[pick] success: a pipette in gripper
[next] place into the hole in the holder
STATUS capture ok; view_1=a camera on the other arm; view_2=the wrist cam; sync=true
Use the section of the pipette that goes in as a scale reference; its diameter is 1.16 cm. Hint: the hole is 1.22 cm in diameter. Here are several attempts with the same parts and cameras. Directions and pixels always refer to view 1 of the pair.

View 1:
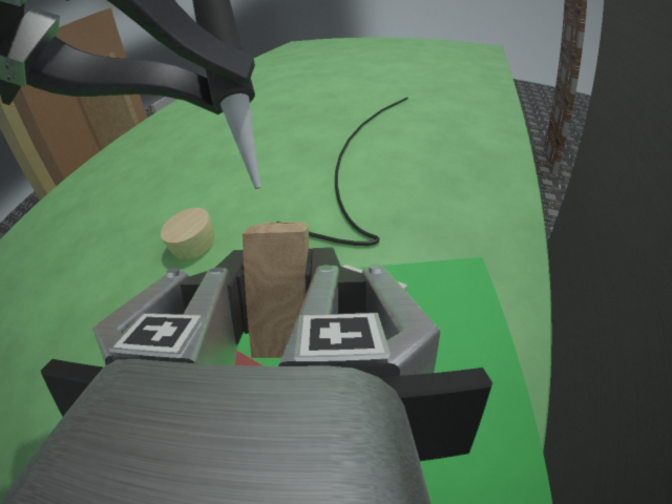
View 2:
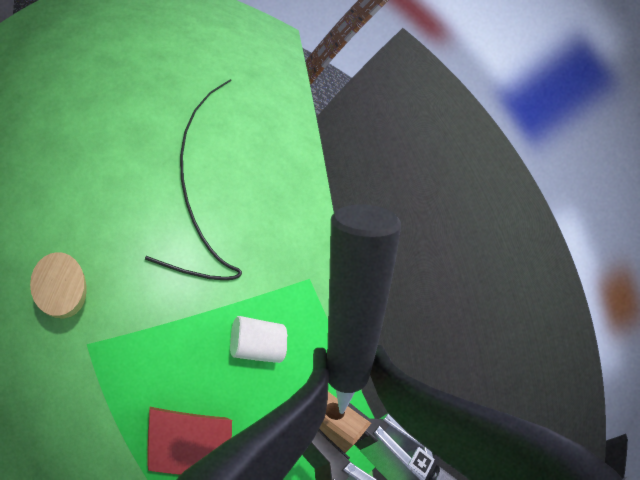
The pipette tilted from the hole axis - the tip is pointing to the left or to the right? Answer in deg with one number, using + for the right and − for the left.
+14
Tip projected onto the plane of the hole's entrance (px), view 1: (258, 224)
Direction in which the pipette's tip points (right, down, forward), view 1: [0.29, 0.96, -0.01]

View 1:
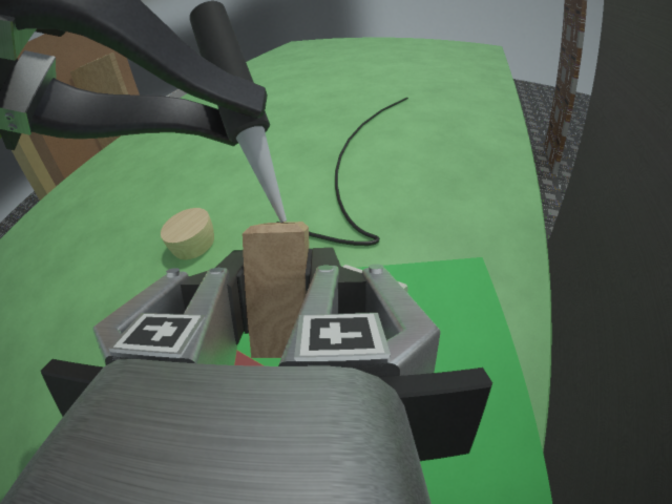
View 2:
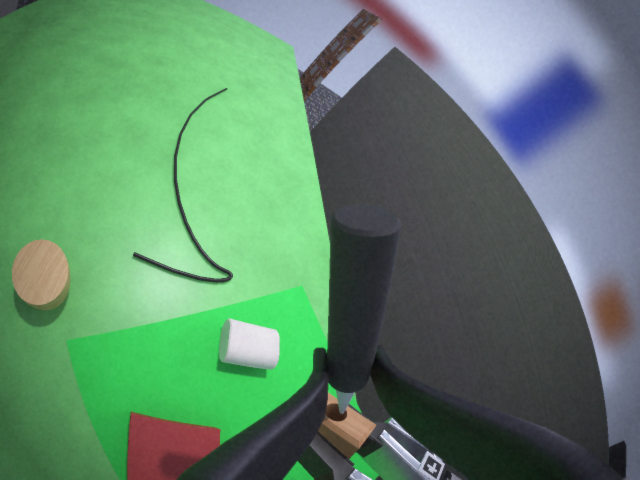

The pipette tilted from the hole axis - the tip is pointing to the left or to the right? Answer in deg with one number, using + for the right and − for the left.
+19
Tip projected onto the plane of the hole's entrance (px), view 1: (283, 223)
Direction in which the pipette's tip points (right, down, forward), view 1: [0.37, 0.93, 0.02]

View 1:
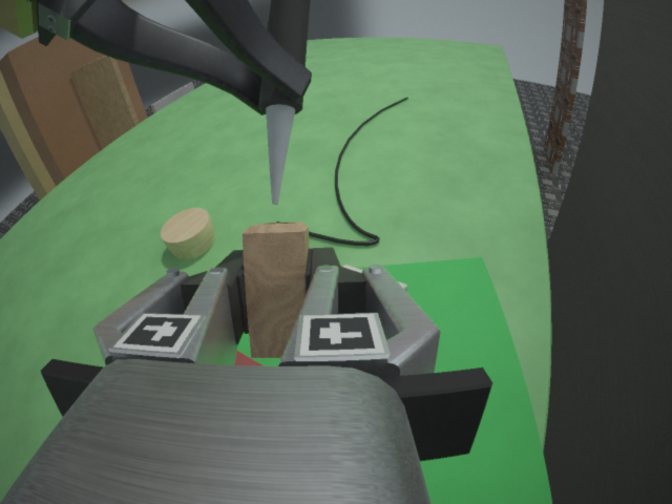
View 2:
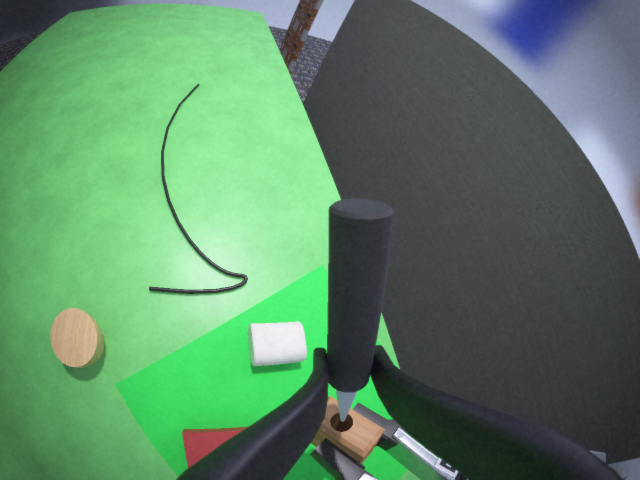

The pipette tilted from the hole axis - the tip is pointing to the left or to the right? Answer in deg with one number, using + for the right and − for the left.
-4
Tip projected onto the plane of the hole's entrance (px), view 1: (275, 223)
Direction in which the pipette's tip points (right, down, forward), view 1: [-0.04, 1.00, 0.06]

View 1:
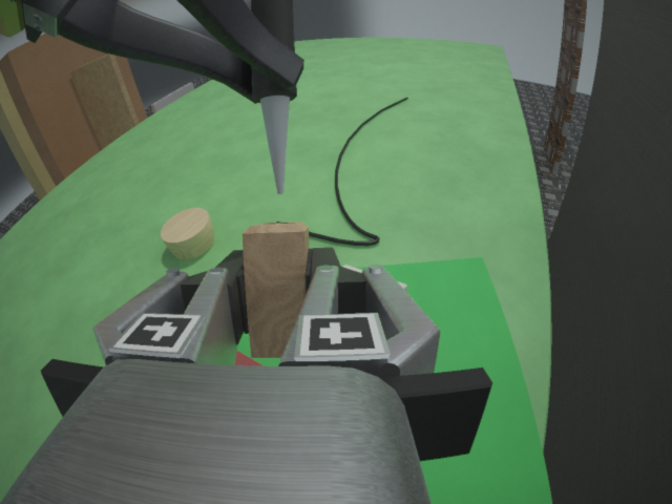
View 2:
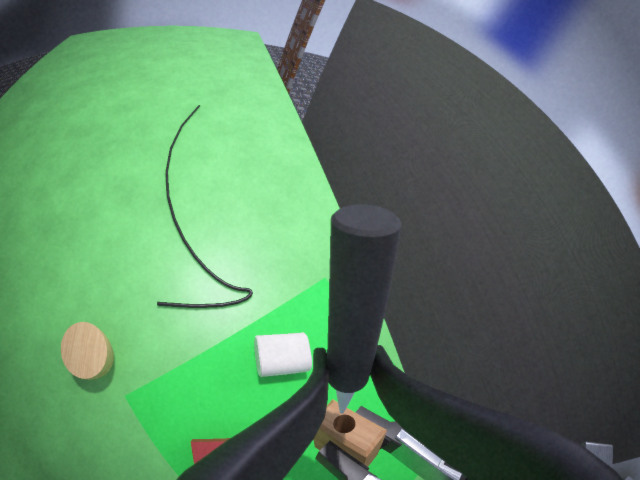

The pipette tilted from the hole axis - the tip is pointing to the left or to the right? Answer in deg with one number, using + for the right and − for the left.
+2
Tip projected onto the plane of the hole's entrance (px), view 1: (281, 223)
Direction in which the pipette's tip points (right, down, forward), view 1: [0.06, 0.98, 0.21]

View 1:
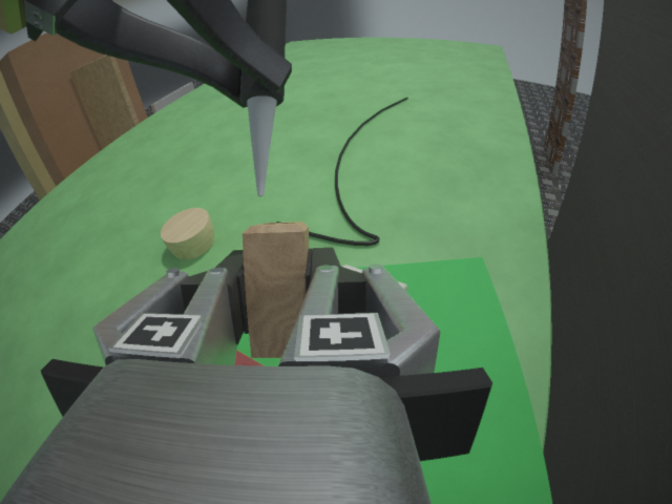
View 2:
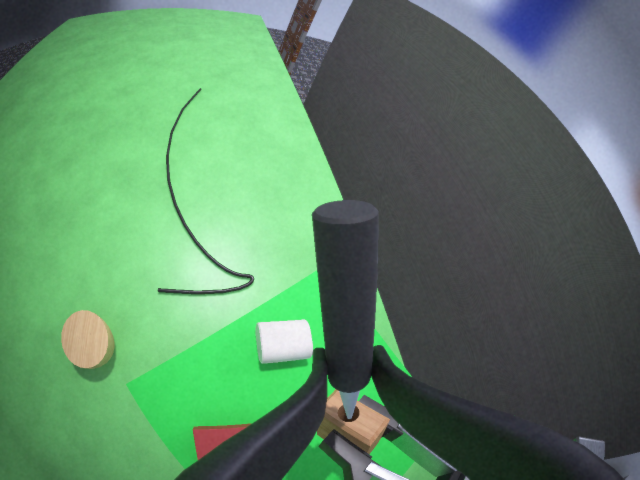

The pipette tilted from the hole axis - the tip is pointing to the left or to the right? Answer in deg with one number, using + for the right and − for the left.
-1
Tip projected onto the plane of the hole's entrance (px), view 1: (261, 224)
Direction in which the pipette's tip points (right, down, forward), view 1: [0.02, 1.00, 0.04]
